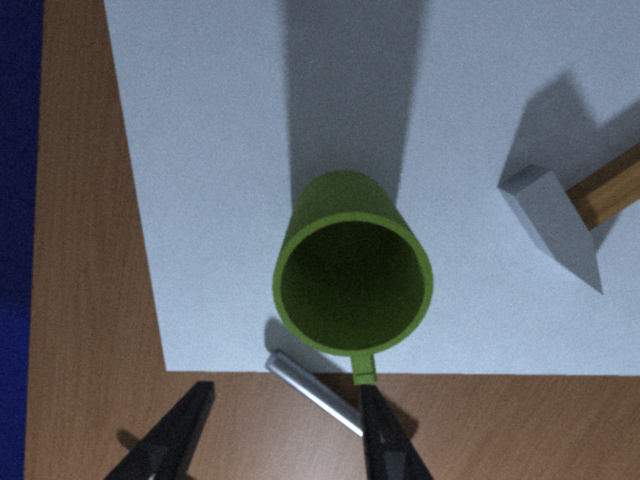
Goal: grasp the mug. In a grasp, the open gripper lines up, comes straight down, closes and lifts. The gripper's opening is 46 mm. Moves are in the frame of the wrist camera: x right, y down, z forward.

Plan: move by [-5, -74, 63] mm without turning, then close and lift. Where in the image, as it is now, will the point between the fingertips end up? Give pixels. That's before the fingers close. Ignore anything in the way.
[287, 187]

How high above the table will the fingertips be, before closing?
66 mm

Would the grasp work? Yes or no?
No

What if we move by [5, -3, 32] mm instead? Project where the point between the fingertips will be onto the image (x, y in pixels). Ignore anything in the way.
[306, 351]

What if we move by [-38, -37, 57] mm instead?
[216, 264]

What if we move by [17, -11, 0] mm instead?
[341, 358]

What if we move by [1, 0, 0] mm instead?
[289, 391]
